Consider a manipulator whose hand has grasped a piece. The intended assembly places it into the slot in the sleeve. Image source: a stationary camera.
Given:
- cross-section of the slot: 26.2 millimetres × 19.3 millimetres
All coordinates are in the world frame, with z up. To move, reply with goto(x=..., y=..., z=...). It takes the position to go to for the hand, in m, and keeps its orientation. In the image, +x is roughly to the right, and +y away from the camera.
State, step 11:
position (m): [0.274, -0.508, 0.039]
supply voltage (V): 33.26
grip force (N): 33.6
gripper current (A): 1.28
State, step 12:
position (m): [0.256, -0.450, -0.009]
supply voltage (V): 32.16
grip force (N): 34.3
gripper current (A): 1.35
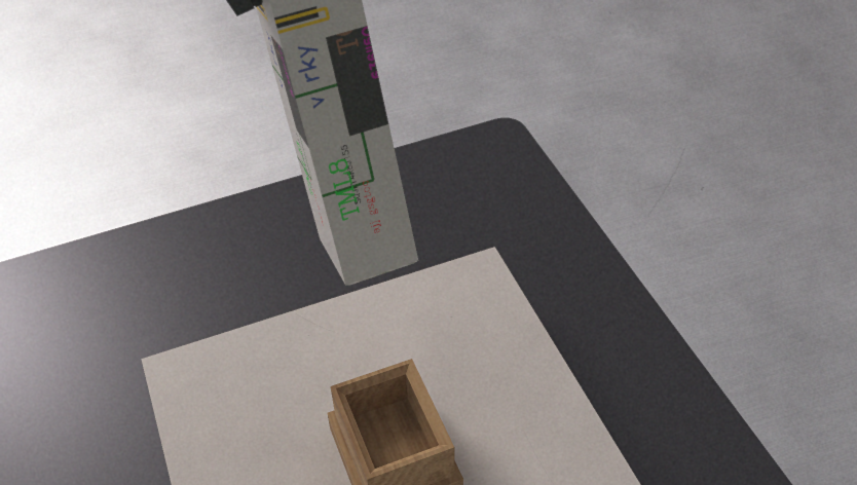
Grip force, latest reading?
34.3 N
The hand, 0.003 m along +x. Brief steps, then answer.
Now at [0.256, -0.450, -0.009]
Move by [0.003, 0.000, 0.000]
x: 0.256 + 0.003 = 0.259
y: -0.450 + 0.000 = -0.450
z: -0.009 + 0.000 = -0.009
Answer: goto(x=0.259, y=-0.450, z=-0.009)
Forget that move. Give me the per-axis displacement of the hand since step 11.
[-0.018, 0.058, -0.048]
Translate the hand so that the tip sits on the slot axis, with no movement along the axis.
goto(x=0.258, y=-0.450, z=-0.009)
